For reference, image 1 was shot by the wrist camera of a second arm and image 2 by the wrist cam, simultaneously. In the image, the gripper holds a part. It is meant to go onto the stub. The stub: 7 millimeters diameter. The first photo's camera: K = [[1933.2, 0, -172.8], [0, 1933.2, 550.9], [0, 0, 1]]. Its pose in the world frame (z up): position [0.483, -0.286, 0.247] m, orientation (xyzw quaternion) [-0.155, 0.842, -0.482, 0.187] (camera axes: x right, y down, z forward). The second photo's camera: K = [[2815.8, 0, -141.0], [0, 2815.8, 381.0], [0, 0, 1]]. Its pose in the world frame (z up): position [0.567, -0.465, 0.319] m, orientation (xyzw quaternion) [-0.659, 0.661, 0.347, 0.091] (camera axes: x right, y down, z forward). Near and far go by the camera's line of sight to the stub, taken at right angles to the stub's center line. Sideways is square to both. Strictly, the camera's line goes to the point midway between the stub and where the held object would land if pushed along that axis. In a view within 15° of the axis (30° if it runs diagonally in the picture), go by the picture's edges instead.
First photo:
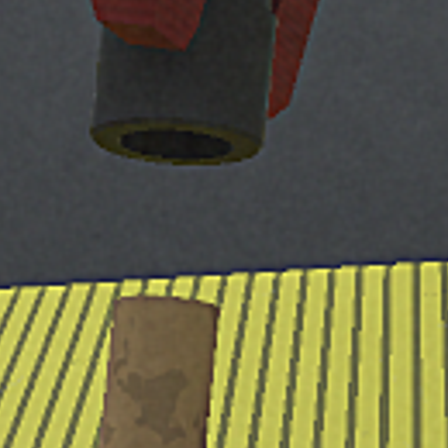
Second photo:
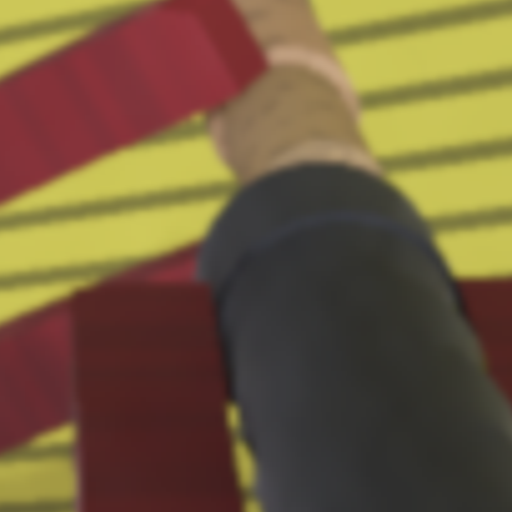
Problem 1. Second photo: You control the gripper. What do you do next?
Move the part 1.5 mm right. Then slide it straight on.
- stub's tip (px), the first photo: (166,305)
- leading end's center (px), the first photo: (175,144)
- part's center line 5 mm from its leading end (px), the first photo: (183,69)
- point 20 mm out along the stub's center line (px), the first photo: (197,8)
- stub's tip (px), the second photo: (321,208)
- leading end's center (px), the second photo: (315,274)
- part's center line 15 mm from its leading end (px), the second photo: (357,386)
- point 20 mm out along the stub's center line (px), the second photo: (376,339)
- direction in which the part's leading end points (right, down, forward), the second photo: [0.03, -0.35, 0.94]
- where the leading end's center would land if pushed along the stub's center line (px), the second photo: (290,211)
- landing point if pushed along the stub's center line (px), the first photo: (159,300)

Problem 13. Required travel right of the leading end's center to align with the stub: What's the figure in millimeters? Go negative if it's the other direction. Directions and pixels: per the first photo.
0.5

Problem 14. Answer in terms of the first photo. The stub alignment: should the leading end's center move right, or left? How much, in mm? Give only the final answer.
0.5 mm right
